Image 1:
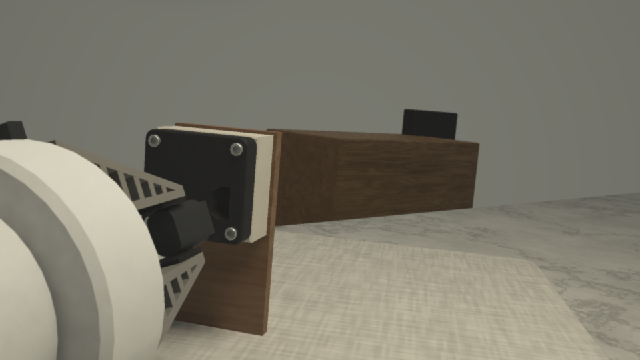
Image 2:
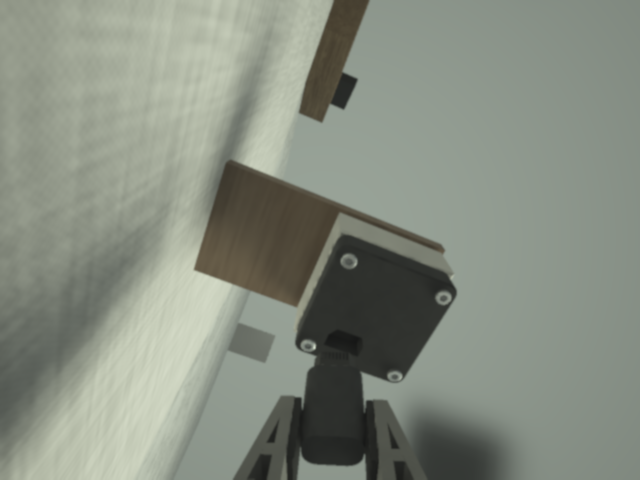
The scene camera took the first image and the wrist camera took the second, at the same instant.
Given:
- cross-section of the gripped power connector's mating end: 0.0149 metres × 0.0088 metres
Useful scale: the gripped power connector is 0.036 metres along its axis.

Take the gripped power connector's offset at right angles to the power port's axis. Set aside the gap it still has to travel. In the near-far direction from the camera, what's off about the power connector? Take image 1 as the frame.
It's too far from the camera.
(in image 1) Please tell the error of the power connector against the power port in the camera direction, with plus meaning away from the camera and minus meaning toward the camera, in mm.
+4 mm
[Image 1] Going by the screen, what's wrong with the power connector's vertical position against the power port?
It's low
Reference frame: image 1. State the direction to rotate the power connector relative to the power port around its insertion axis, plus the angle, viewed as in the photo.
clockwise, 21.6°
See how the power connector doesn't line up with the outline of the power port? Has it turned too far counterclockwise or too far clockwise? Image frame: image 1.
counterclockwise
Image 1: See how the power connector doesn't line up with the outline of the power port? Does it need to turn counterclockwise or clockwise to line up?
clockwise
